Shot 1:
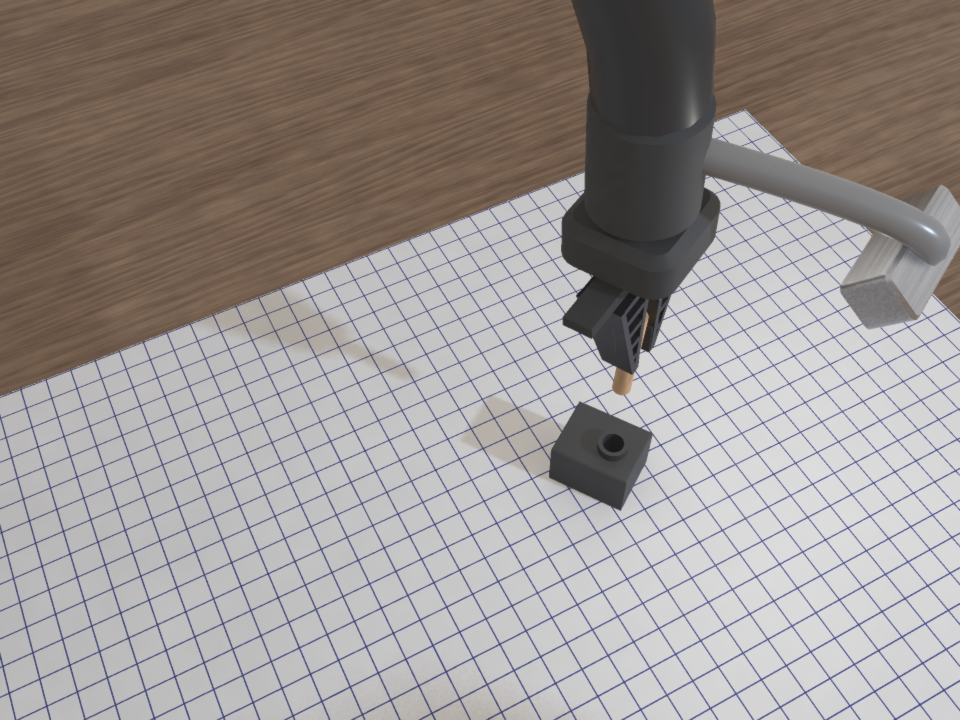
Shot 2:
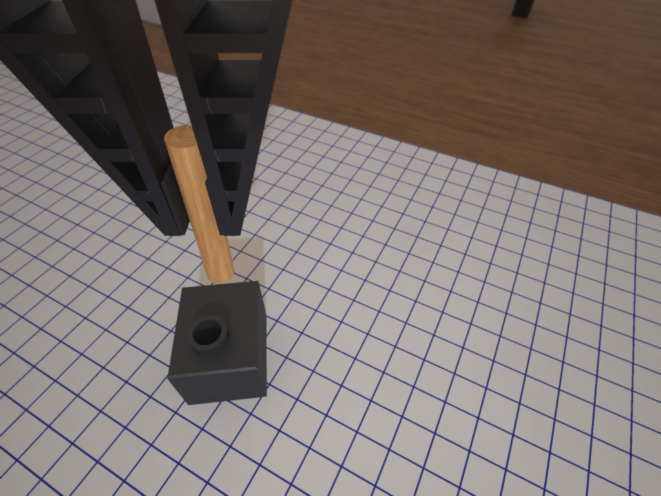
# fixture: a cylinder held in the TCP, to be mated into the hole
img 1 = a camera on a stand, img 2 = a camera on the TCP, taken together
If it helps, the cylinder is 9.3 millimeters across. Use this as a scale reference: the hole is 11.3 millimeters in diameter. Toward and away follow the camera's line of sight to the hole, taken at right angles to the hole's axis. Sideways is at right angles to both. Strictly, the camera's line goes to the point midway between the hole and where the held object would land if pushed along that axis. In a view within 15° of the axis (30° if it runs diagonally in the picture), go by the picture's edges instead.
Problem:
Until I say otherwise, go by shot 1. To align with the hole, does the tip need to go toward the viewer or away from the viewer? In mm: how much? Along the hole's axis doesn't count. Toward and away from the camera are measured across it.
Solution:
toward, 12.5 mm
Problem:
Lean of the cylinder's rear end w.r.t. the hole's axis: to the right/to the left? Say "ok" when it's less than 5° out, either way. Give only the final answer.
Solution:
ok
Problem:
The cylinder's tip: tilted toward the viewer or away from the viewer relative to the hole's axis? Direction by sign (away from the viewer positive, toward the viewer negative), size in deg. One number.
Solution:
-3
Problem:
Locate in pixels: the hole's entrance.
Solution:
(613, 443)
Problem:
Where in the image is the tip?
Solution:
(621, 387)
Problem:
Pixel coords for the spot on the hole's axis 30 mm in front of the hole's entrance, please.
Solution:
(618, 411)
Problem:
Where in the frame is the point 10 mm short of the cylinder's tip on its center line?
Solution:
(624, 375)
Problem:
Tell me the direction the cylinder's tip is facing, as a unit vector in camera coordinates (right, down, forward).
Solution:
[-0.03, 0.61, 0.79]
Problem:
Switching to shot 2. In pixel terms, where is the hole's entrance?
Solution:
(207, 332)
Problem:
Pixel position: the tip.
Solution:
(220, 272)
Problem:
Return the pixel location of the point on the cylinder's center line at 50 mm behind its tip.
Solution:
(189, 153)
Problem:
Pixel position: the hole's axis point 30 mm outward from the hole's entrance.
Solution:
(186, 289)
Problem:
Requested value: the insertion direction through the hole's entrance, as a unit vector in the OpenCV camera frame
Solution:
[0.00, 0.65, 0.76]
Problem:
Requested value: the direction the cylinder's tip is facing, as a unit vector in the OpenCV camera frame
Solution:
[-0.06, 0.64, 0.77]
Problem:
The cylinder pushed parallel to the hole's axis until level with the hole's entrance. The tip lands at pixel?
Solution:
(237, 320)
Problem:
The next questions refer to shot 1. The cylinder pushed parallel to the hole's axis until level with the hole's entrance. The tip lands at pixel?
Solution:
(615, 422)
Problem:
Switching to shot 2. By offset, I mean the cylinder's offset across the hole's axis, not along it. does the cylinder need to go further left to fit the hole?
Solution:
yes
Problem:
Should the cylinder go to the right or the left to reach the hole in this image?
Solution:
The left
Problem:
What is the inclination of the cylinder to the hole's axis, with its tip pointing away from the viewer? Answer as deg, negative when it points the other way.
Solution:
2
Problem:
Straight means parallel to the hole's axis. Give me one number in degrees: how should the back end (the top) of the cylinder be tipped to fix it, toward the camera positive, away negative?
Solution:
-2°
